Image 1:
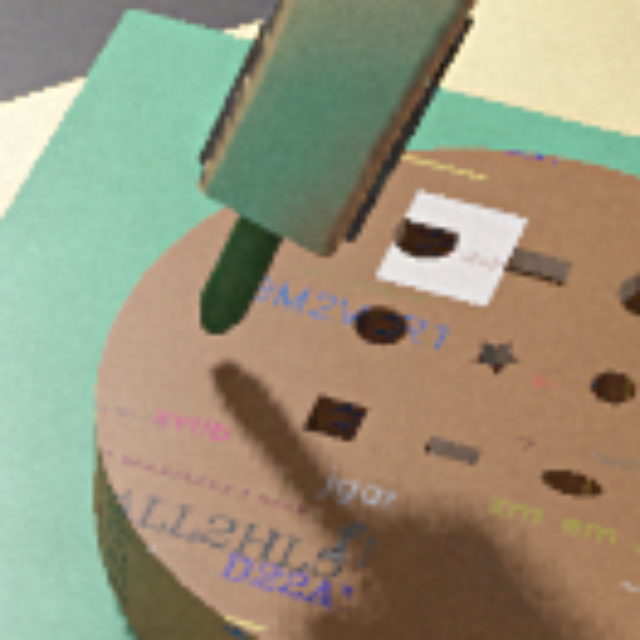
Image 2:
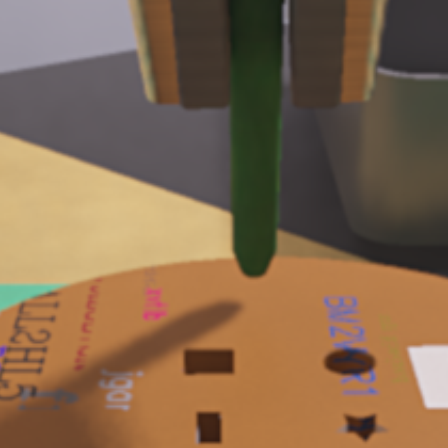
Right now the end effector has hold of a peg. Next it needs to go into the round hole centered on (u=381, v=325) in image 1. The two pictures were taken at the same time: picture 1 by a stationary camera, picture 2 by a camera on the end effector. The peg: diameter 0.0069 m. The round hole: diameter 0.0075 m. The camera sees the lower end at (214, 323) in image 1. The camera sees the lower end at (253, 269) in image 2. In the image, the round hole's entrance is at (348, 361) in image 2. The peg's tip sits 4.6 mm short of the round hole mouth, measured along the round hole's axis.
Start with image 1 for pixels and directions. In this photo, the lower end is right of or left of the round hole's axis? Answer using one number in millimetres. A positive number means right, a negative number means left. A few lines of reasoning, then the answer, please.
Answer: Lower end at (214, 323), round hole at (381, 325)
Gap along the axis ≈ 4.6 mm
Pushed straight in, it lands at (213, 347)
Its miss has a component of 166.8 px left
Scale that way ≈ 7.2 px/mm
Offset = 166.8 / 7.2 = 23.2 mm
Final answer: -23.2

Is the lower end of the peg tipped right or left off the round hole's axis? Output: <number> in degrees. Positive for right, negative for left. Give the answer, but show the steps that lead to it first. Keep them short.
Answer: Lower end at (214, 323)
10 mm back along its center line: (236, 278)
If it were straight, that would be at (216, 270)
The difference has a component of 20.2 px right
At about 7.36 px/mm, that's 20.2 / 7.36 = 2.7 mm
Its rear end leans asin(2.7 / 10) = 16° that way, so its lower end points left
Final answer: -16

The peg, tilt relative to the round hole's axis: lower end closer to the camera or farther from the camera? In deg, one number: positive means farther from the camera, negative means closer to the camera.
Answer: 6

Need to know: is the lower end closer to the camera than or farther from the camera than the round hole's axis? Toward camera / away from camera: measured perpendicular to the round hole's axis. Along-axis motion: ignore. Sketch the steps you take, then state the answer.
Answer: Image 1: lower end at (214, 323), round hole at (381, 325)
Image 2: lower end at (253, 269), round hole at (348, 361)
Let g be the gap along the axis, d the offset away from image 1's camera, and s the offset to the right in image 1
s ≈ -23.2 mm
In image 1 it looks -1.5 mm out along the axis: 0.73 g + 0.69 d + 0.02 s = -1.5
In image 2 it looks -15.7 mm across the axis (right is positive): 0.9 d + 0.43 s = -15.7
Solving: g = 4.6 mm, d = -6.4 mm
Final answer: closer
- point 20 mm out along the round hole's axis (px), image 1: (390, 219)
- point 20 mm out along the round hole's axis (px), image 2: (359, 226)
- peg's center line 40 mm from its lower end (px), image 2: (256, 18)
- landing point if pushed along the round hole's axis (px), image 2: (253, 296)

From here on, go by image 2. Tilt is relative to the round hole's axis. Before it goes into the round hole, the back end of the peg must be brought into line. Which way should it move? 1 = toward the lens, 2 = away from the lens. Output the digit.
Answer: 2

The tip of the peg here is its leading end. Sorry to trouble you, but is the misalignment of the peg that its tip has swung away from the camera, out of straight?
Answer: Yes
